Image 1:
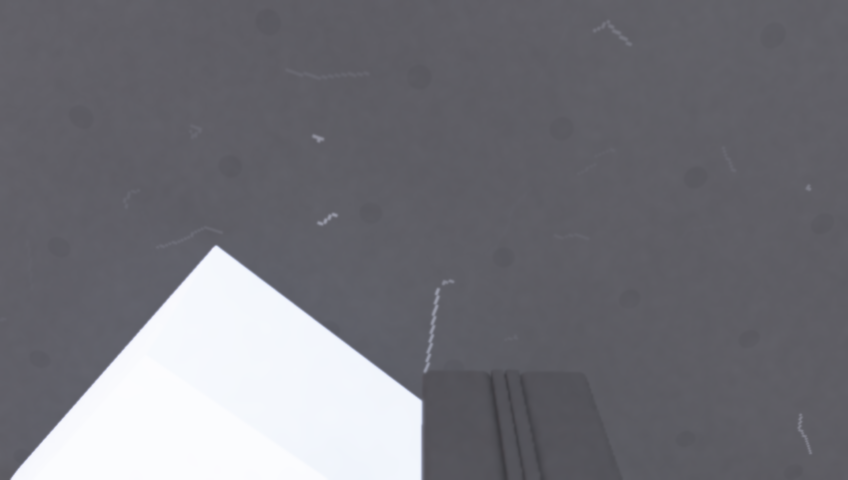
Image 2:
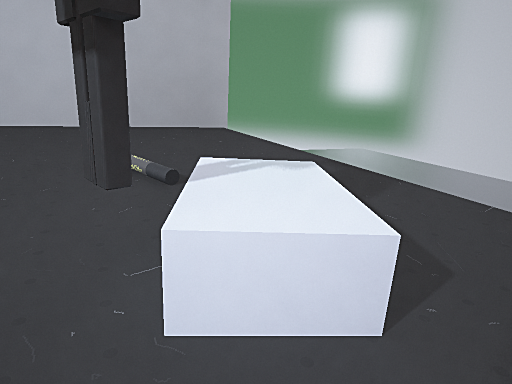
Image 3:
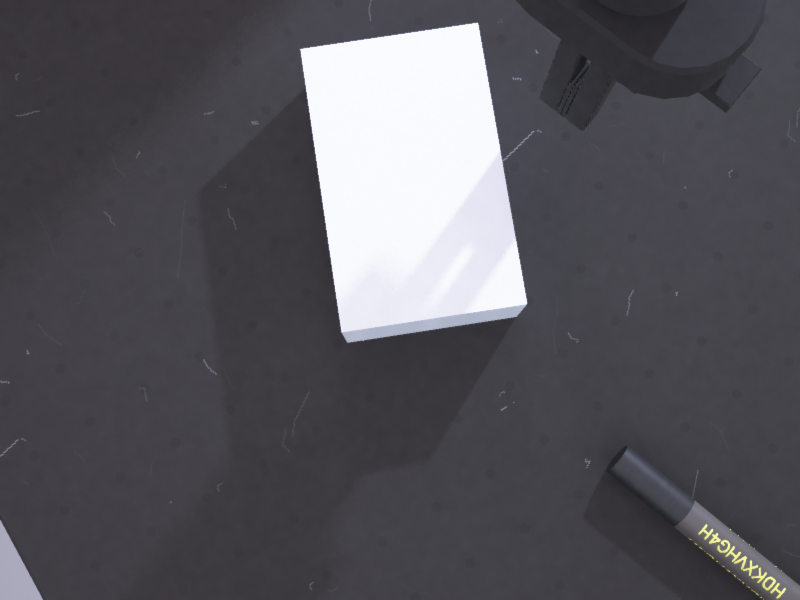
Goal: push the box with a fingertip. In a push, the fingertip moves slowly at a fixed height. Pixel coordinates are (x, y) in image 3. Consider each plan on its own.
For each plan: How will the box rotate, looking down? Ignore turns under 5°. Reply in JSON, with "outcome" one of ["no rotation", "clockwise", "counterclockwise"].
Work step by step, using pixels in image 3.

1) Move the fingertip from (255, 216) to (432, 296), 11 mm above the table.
Center of mass: (411, 186)
Looking along the push, its line passes 44 mm right of the center of mass.
Pushing on the right turns it counterclockwise.
Answer: {"outcome": "counterclockwise"}

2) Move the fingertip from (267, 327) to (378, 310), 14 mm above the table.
Center of mass: (411, 186)
Looking along the push, its line passes 57 mm right of the center of mass.
Pushing on the right turns it counterclockwise.
Answer: {"outcome": "counterclockwise"}

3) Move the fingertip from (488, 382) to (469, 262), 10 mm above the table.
Center of mass: (411, 186)
Looking along the push, its line passes 23 mm right of the center of mass.
Pushing on the right turns it counterclockwise.
Answer: {"outcome": "counterclockwise"}

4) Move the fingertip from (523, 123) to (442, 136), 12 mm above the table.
Center of mass: (411, 186)
Looking along the push, its line passes 26 mm right of the center of mass.
Pushing on the right turns it counterclockwise.
Answer: {"outcome": "counterclockwise"}
